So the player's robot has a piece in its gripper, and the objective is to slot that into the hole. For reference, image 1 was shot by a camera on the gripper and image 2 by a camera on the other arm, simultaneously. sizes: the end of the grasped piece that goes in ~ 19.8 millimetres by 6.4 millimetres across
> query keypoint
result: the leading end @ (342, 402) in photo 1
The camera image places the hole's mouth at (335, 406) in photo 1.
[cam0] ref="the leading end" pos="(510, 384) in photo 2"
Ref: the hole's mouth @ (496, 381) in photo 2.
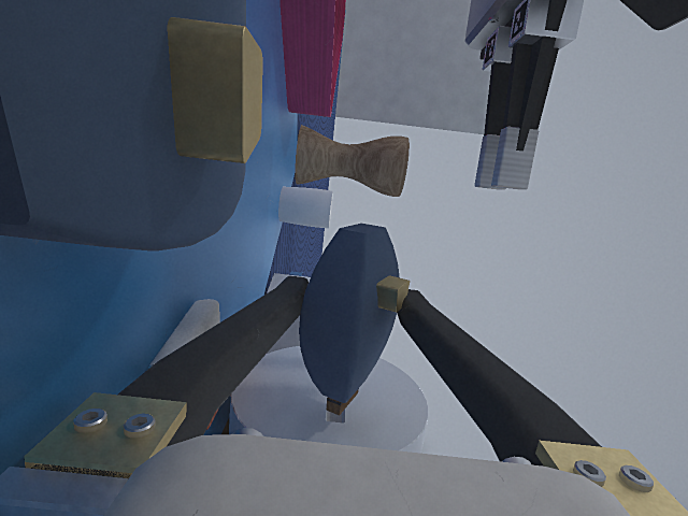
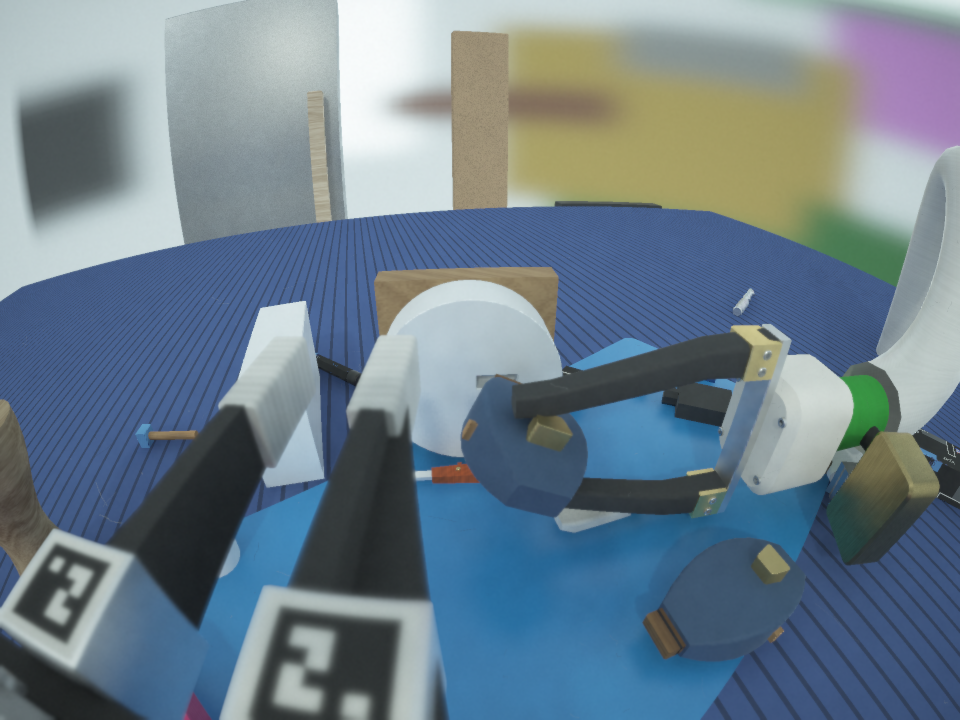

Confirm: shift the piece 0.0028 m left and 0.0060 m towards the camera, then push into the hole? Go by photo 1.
No. That move goes the wrong way. Roll the piece 25° counterclockwise, as seen from its back end. Shift the piece 0.0028 m left and 0.0060 m away from the camera. Then guide it straight in.
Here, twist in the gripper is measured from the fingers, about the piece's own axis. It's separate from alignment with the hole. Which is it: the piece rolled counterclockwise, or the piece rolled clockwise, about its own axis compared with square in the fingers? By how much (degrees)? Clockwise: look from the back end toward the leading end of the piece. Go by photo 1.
Clockwise, 25°
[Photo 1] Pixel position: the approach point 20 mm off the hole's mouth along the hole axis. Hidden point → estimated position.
(340, 368)
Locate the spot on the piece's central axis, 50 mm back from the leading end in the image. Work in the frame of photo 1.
(355, 296)
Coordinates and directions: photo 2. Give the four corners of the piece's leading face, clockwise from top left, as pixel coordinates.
(496, 373), (529, 385), (524, 395), (491, 383)
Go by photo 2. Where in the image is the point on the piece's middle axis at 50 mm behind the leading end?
(526, 450)
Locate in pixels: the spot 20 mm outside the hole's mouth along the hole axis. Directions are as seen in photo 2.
(501, 403)
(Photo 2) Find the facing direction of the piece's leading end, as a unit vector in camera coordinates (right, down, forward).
[-0.07, -0.49, 0.87]
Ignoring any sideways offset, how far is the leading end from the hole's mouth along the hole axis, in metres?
0.0070 m
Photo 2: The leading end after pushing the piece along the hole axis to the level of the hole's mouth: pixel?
(508, 377)
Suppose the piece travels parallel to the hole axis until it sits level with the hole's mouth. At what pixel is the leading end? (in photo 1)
(340, 415)
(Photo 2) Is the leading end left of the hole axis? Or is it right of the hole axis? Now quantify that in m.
Right, 0.0065 m
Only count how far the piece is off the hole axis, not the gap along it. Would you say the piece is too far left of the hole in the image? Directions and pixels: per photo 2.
No
